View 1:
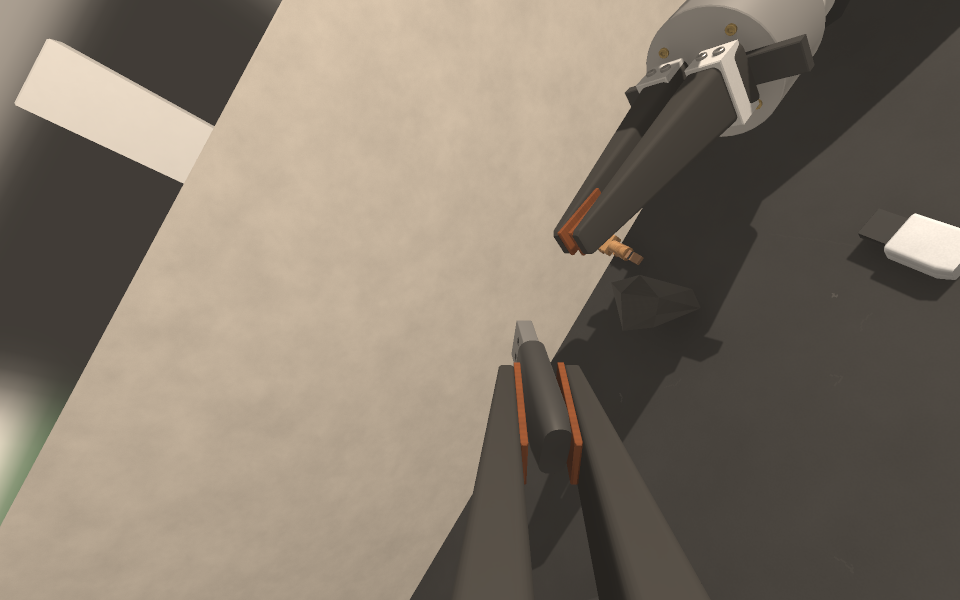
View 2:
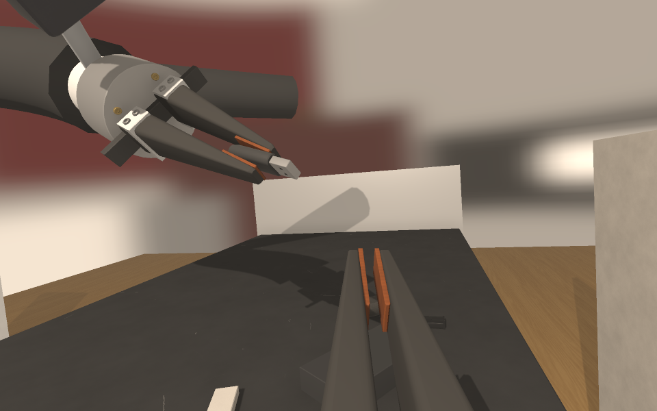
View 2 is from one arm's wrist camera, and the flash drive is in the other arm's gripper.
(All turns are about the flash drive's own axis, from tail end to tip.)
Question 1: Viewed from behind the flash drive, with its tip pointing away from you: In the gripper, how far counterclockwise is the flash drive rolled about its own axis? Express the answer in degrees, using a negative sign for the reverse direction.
-6
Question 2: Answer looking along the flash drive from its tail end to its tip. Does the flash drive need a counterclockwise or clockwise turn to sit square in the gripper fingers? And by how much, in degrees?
6° counterclockwise
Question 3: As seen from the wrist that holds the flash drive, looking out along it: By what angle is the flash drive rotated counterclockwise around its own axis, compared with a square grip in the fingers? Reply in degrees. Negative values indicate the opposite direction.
-6
